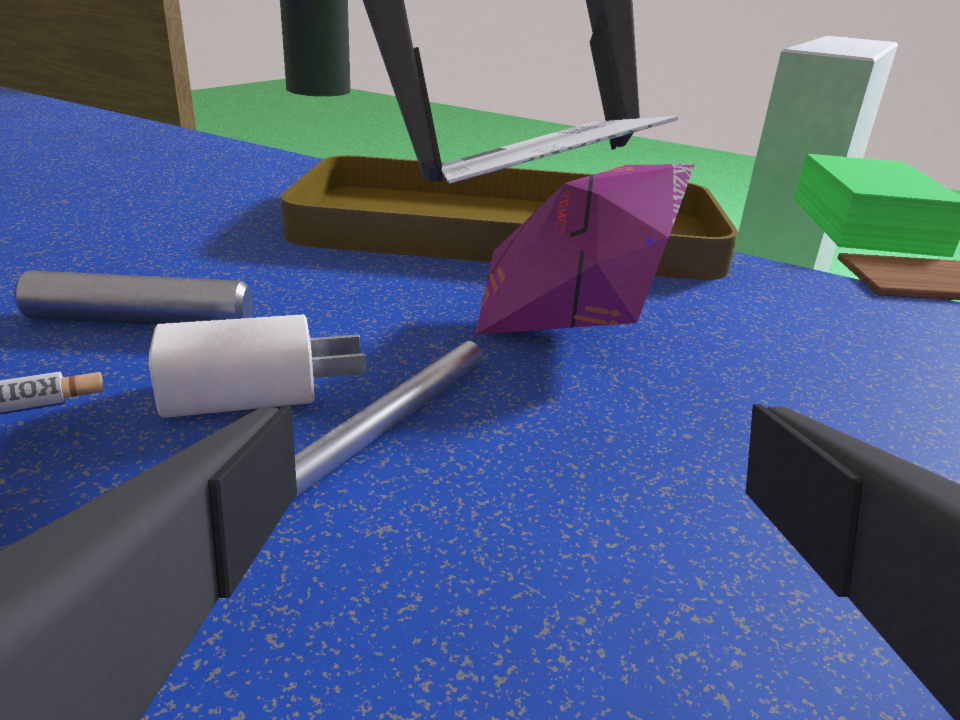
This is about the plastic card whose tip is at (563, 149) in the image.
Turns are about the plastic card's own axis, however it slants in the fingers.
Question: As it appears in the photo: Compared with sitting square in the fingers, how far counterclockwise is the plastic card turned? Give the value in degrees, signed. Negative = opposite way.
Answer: 5

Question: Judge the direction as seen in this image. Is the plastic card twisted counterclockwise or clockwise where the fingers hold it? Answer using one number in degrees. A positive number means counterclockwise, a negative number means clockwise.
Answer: 5

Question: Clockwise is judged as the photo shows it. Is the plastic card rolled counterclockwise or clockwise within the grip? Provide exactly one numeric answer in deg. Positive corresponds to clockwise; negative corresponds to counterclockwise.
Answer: -5
